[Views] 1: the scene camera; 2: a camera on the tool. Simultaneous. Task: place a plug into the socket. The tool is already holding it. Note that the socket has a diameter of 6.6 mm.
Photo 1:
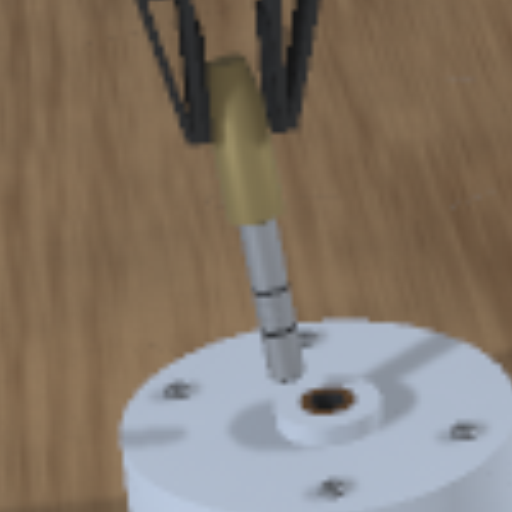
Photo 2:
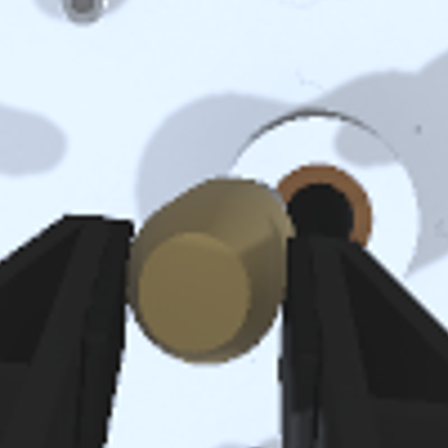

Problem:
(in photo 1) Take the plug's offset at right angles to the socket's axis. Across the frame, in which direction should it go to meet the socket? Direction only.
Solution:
right

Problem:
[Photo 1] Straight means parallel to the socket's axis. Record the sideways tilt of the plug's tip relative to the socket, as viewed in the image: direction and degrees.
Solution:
Right, 5.5°

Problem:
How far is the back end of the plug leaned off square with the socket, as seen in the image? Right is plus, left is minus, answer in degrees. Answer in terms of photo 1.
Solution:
-5.5°

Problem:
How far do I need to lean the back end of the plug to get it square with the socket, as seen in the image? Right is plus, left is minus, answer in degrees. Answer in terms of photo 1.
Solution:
5.5°

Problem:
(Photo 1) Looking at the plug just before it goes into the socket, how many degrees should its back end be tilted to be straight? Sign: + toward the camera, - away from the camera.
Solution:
+7.0°

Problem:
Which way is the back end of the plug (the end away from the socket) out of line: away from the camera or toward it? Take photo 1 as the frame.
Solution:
Away from the camera
